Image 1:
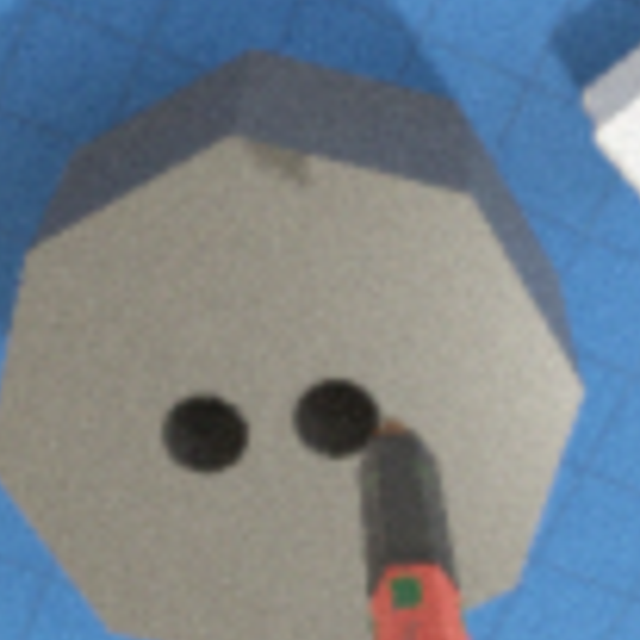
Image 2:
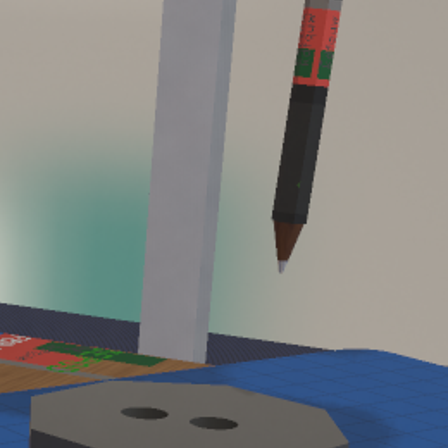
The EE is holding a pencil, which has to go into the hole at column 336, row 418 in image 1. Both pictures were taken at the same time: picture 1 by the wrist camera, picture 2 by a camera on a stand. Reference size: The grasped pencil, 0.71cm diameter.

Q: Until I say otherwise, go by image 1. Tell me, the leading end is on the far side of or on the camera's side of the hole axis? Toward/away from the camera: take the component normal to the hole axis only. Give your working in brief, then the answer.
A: Image 1: leading end at [391, 419], hole at [336, 418]
Image 2: leading end at [280, 273], hole at [213, 423]
Let g be the gap along the axis, d the offset away from image 1's camera, and s the offset to the right in image 1
s ≈ 5.5 mm
In image 1 it looks -0.2 mm out along the axis: 0.43 g + 0.9 d - 0.03 s = -0.2
In image 2 it looks 30.9 mm out along the axis: 0.97 g - 0.23 d - 0.1 s = 30.9
Solving: g = 29.1 mm, d = -13.9 mm
Answer: camera's side
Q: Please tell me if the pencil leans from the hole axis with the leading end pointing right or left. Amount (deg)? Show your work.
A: Leading end at [391, 419]
30 mm back along its center line: [410, 564]
If it were straight, that would be at [394, 579]
The difference has a component of 15.6 px right
At about 12.52 px/mm, that's 15.6 / 12.52 = 1.2 mm
Its back end leans asin(1.2 / 30) = 2° that way, so its leading end points left
Answer: left, 2°
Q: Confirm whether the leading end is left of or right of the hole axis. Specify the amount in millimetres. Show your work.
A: Leading end at [391, 419], hole at [336, 418]
Gap along the axis ≈ 29.2 mm
Pushed straight in, it lands at [389, 301]
Its miss has a component of 50.9 px right
Scale that way ≈ 9.29 px/mm
Offset = 50.9 / 9.29 = 5.5 mm
Answer: right, 5.5 mm
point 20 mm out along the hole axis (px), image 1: [333, 504]
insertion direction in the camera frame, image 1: [-0.04, -0.43, 0.90]
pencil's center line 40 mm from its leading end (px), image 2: [313, 66]
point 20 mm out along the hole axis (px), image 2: [222, 324]
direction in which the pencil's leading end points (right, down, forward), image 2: [-0.10, 0.95, 0.30]
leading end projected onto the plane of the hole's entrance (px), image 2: [266, 414]
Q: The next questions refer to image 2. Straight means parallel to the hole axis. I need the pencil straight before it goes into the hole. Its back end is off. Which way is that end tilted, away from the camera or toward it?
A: Away from the camera.
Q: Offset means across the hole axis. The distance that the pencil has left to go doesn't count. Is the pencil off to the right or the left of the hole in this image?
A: The right
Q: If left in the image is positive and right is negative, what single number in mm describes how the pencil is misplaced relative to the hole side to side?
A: -10.3 mm
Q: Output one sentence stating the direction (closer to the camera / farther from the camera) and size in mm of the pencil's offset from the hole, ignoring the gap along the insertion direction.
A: The pencil is 10.8 mm farther from the camera.
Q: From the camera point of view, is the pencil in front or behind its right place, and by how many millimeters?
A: Behind, 10.8 mm
